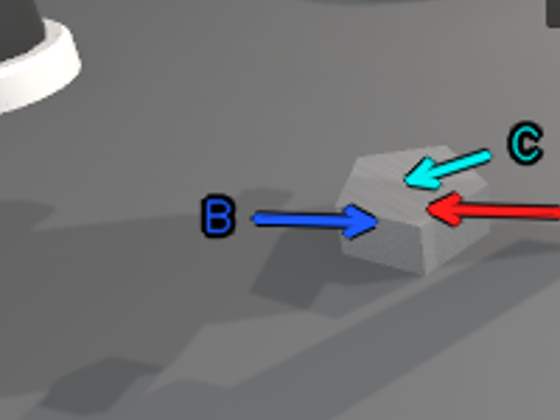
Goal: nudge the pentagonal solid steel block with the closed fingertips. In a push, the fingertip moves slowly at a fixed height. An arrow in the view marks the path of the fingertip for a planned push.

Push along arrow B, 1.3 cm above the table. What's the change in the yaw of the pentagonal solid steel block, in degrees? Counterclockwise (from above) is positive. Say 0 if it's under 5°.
23
